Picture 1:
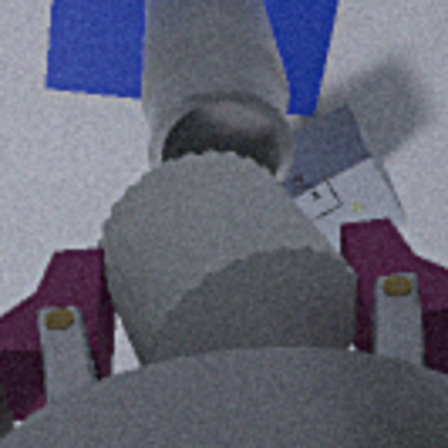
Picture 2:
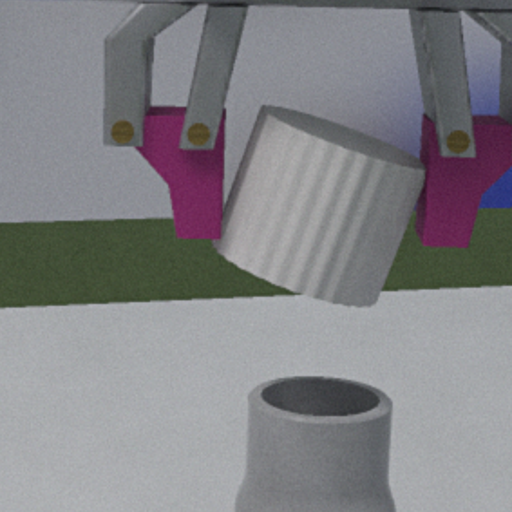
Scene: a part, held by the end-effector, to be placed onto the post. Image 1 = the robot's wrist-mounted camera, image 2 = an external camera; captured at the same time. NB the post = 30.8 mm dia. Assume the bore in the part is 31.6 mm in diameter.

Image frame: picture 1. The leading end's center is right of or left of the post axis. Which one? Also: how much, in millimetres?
left, 6.7 mm

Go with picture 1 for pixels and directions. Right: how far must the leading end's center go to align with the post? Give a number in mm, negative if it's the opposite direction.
6.7

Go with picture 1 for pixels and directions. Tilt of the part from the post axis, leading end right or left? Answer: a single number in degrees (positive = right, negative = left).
-17.8
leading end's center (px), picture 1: x=194, y=238
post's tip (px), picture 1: x=222, y=155
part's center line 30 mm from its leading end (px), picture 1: x=259, y=342
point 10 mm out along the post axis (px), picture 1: x=225, y=181
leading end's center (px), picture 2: x=294, y=270
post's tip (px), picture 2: x=320, y=397
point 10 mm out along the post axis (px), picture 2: x=322, y=352
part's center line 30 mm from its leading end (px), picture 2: x=345, y=136
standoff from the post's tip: 27.5 mm
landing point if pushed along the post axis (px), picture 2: x=288, y=396
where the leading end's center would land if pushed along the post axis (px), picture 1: x=190, y=159
